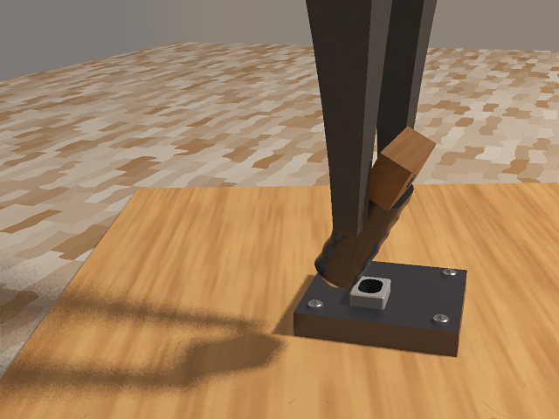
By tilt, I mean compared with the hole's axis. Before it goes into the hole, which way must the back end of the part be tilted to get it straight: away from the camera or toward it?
The back end must be tilted 17° away from the camera.
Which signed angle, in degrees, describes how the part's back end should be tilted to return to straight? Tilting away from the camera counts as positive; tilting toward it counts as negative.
+17°
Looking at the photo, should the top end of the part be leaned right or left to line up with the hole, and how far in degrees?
Left, 24°
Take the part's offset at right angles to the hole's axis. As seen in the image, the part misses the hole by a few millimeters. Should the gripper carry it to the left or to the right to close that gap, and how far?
To the right, 10.5 mm
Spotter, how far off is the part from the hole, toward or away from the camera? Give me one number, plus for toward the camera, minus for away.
+21.8 mm
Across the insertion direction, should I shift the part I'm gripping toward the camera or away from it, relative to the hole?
I should shift it away from the camera.
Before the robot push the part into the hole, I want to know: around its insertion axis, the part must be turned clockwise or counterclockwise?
Counterclockwise
